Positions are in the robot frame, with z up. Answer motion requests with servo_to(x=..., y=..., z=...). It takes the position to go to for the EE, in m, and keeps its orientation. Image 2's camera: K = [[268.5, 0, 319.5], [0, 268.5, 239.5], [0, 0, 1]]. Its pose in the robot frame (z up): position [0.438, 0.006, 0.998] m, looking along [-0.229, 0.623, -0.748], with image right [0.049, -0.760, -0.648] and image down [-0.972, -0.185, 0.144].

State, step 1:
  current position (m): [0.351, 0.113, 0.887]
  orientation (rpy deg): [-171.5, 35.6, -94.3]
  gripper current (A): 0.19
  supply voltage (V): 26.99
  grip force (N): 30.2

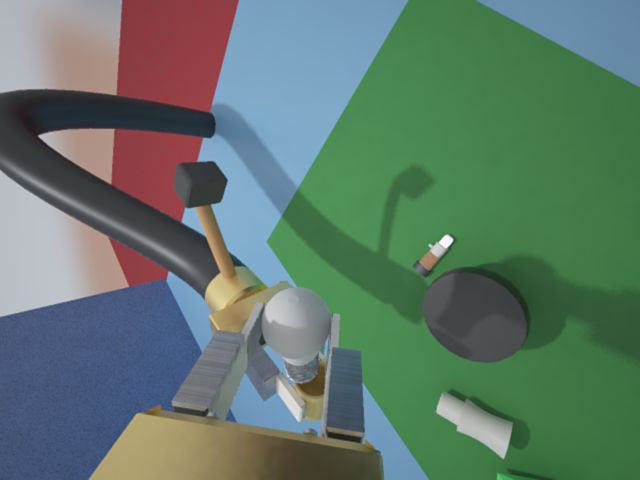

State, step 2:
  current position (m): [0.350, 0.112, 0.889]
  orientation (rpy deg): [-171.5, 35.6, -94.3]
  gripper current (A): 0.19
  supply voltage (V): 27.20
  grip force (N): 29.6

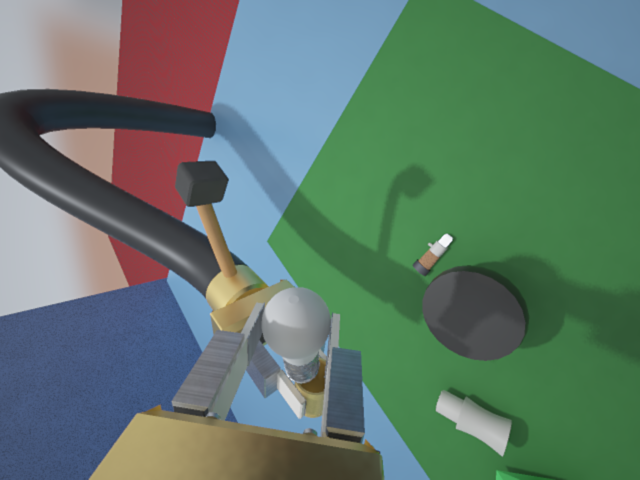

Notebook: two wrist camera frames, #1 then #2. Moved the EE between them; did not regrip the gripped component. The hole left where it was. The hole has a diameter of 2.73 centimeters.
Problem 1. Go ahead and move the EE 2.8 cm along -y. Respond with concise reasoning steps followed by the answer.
Now at [0.350, 0.112, 0.889]
Move by [0.000, -0.028, 0.000]
x: 0.350 + 0.000 = 0.350
y: 0.112 - 0.028 = 0.084
z: 0.889 + 0.000 = 0.889
Answer: servo_to(x=0.350, y=0.084, z=0.889)
